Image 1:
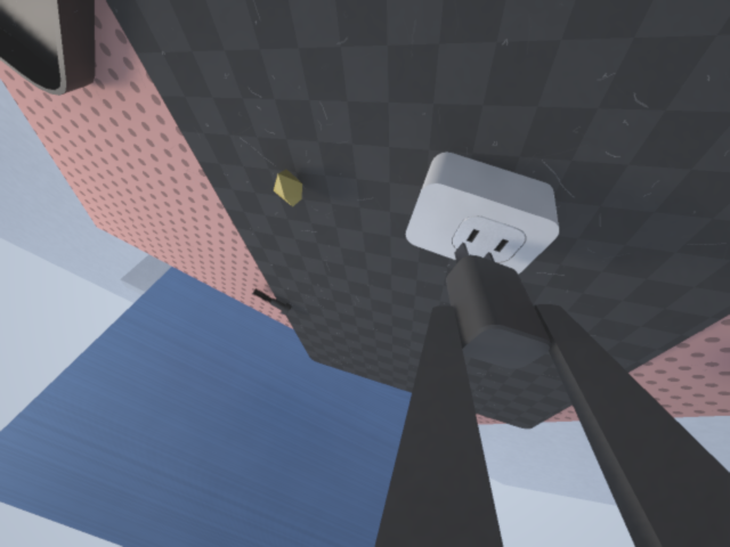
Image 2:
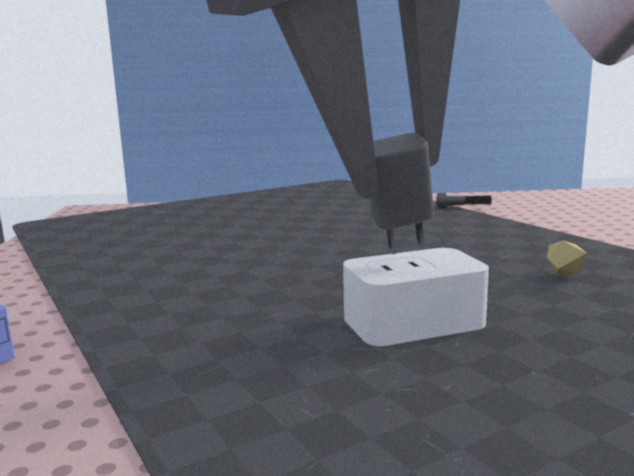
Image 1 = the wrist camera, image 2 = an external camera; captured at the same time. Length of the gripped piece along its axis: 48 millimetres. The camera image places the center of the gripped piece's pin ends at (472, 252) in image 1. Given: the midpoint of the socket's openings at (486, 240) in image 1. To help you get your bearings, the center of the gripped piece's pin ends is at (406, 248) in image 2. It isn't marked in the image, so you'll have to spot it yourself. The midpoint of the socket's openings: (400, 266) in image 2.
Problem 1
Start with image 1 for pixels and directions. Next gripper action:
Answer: Tilt the gripped piece's tail end 16 degrees to the left and 5 degrees away from the viewer, pivoting on its tip. Turn it 10 degrees anticlockwise, as seen from its tail end. Move the gripped piece 0.52 cm to the right and 0.11 cm toward the viewer. Then slide it straight in.

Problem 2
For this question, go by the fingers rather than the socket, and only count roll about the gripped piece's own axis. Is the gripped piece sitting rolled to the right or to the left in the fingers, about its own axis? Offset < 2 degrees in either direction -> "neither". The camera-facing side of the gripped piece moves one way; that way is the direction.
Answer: Right
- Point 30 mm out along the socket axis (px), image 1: (481, 294)
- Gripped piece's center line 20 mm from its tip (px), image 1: (483, 284)
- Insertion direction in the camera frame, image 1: [0.33, -0.74, 0.59]
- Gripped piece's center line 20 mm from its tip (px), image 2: (401, 207)
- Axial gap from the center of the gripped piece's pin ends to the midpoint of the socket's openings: 0.67 cm
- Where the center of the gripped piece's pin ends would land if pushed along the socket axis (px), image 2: (406, 262)
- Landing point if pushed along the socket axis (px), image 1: (473, 242)

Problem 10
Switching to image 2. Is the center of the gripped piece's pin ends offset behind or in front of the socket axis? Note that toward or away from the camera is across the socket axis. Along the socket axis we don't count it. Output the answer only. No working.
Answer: Behind
